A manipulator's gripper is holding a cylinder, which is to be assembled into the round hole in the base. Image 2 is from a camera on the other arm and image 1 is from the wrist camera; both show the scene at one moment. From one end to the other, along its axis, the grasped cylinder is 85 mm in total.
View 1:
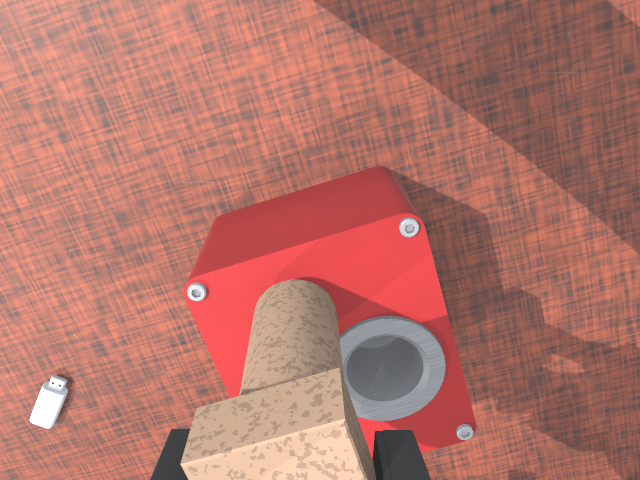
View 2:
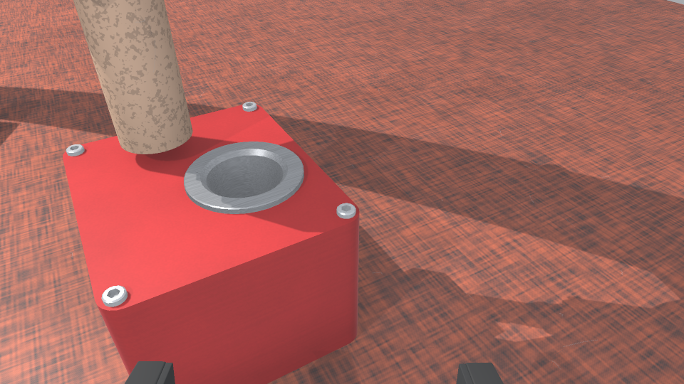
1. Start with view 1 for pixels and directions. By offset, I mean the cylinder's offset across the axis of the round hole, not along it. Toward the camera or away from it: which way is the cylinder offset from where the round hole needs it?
Toward

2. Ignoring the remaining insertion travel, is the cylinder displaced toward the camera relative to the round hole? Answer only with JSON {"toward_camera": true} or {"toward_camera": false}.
{"toward_camera": true}

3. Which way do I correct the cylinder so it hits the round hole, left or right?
right

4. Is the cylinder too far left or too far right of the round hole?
left

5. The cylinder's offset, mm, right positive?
-30.7 mm
